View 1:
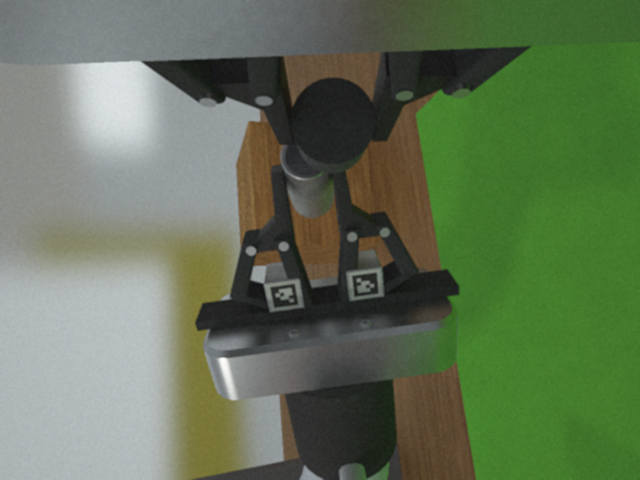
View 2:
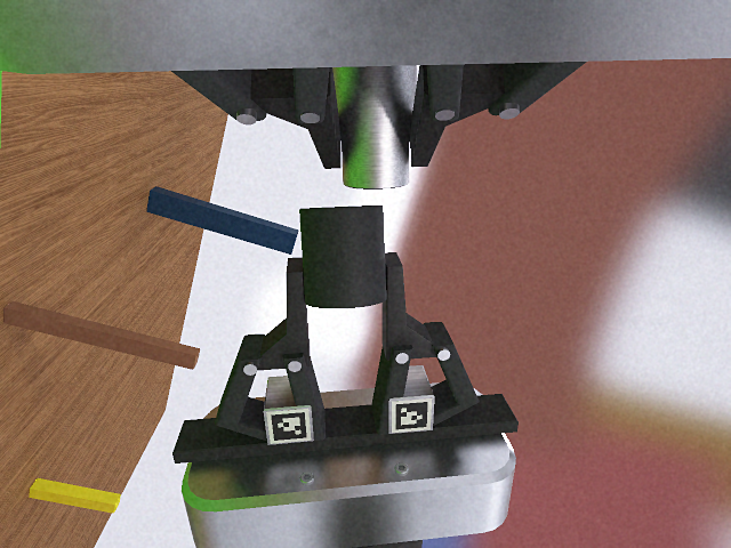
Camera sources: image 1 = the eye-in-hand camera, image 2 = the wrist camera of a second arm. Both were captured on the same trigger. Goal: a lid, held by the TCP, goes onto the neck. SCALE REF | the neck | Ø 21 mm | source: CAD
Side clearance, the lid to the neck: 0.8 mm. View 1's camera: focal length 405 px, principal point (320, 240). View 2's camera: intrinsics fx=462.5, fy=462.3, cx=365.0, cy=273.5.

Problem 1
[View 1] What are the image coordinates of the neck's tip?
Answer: (305, 155)
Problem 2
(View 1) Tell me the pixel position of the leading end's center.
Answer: (332, 138)
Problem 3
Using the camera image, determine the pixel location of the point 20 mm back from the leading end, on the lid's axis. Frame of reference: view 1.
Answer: (332, 128)
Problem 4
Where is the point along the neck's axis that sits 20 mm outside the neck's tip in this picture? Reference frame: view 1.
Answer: (302, 135)
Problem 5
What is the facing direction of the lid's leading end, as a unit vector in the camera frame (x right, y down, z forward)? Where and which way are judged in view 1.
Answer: [0.02, -0.07, 1.00]
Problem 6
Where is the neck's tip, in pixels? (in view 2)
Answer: (376, 183)
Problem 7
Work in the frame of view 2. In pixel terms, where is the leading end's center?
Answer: (341, 206)
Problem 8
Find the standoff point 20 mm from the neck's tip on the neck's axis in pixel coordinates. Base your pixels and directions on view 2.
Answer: (376, 244)
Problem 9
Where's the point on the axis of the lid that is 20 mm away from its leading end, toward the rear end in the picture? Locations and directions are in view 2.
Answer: (344, 267)
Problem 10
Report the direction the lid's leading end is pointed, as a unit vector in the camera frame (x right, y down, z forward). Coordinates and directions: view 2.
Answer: [-0.04, -0.99, -0.14]
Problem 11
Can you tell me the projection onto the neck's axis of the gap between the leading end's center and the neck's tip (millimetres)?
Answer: 7.7 mm
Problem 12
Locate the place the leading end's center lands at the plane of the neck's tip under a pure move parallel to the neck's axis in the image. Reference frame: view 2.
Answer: (340, 183)
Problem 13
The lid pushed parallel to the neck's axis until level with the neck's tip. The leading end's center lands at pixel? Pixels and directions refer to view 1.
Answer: (331, 146)
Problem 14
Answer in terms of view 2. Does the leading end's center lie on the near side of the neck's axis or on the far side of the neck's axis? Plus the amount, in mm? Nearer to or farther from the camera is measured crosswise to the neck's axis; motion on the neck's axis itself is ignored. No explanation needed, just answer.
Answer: far side, 2.6 mm
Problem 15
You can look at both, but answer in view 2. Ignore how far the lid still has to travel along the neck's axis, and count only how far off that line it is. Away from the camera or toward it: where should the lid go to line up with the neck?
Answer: Toward it
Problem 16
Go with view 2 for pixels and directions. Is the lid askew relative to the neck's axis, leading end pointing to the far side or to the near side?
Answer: far side
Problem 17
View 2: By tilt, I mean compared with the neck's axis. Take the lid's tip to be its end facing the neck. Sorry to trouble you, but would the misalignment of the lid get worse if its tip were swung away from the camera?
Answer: Yes
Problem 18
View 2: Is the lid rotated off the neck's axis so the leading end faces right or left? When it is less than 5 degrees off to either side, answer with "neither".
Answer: neither
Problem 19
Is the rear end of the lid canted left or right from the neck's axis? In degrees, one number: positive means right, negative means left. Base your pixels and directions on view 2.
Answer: +1.0
